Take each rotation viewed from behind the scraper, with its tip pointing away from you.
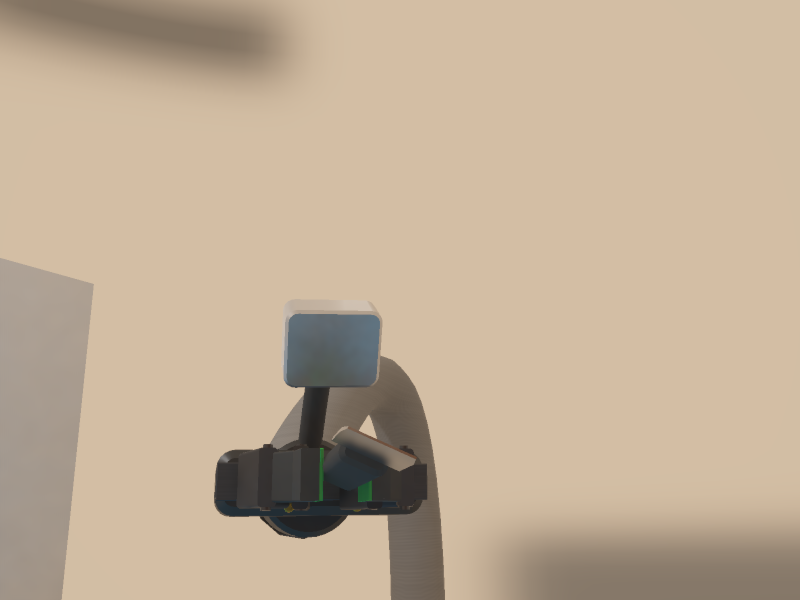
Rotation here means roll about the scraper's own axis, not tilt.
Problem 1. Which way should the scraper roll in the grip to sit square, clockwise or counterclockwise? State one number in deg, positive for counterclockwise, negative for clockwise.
-23.6

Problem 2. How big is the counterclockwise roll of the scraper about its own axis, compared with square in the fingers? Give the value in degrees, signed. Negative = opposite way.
23.6
